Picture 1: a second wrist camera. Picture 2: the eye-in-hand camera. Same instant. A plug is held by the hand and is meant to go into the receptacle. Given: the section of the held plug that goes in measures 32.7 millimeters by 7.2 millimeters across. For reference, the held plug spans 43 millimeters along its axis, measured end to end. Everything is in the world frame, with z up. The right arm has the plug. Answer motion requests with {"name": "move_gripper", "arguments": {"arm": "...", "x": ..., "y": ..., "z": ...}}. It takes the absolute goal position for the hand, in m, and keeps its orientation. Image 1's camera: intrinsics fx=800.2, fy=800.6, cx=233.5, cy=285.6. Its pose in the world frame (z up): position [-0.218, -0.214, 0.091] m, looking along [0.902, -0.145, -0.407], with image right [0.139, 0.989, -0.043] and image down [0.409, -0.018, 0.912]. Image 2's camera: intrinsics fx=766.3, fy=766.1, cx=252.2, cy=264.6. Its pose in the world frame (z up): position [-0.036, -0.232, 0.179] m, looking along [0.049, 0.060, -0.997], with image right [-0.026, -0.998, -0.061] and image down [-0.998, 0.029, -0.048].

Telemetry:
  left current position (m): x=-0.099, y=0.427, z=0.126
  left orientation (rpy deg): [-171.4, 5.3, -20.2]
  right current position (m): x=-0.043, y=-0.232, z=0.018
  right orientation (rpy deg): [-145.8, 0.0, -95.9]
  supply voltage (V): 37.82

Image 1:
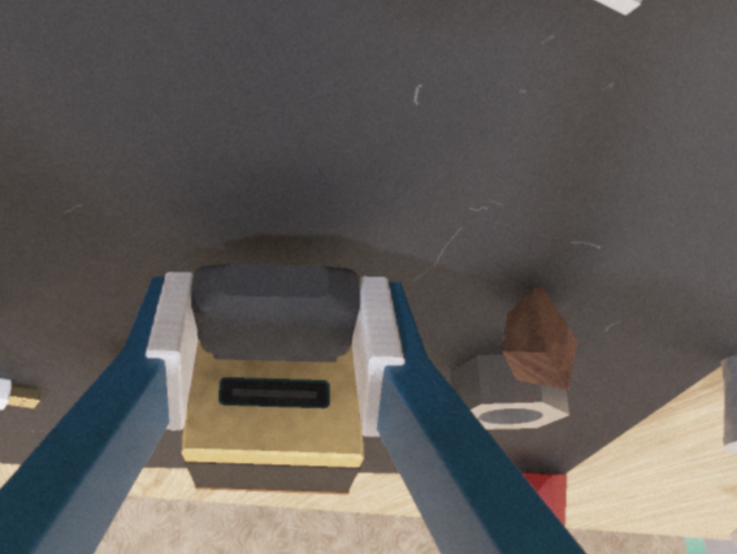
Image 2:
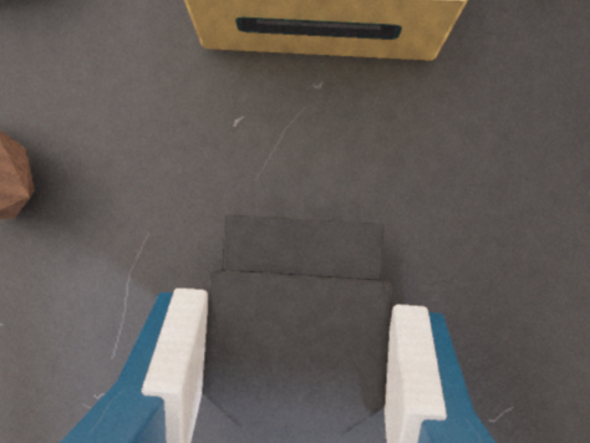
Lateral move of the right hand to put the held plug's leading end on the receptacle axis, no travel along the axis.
{"name": "move_gripper", "arguments": {"arm": "right", "x": -0.043, "y": -0.232, "z": 0.018}}
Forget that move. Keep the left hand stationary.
{"name": "move_gripper", "arguments": {"arm": "left", "x": -0.099, "y": 0.427, "z": 0.126}}
